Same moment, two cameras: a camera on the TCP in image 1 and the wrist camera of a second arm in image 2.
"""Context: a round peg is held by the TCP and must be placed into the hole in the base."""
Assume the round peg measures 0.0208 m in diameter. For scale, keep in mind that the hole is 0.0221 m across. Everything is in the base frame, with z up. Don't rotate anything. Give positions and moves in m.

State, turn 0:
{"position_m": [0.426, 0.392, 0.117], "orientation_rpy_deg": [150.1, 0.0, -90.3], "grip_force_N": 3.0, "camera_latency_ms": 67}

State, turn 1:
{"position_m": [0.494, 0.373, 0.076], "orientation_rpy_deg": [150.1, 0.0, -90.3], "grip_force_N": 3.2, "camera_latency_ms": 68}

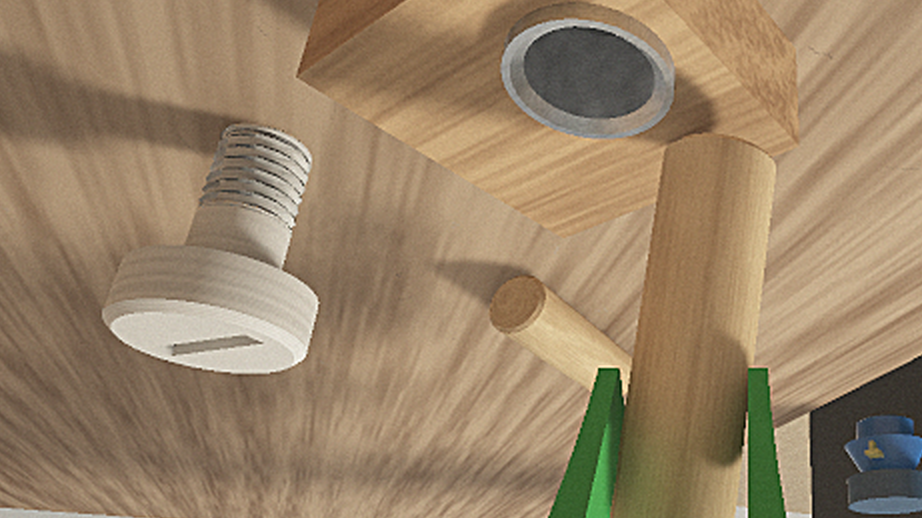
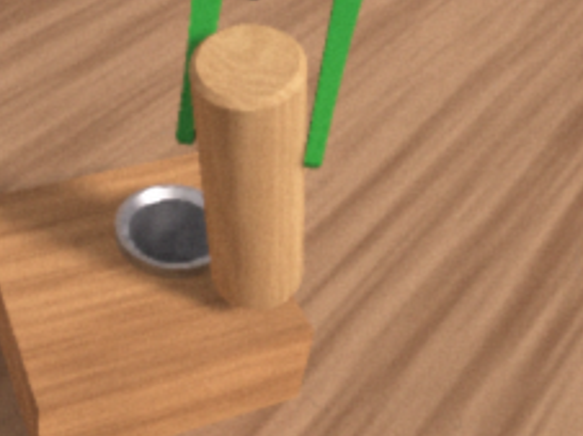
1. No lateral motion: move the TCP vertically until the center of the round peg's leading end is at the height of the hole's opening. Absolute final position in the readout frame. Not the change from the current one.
[0.494, 0.373, 0.072]
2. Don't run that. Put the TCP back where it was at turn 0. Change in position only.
[-0.068, 0.019, 0.041]
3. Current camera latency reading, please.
68 ms
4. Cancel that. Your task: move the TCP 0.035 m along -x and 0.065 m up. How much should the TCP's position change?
[-0.035, 0.000, 0.065]
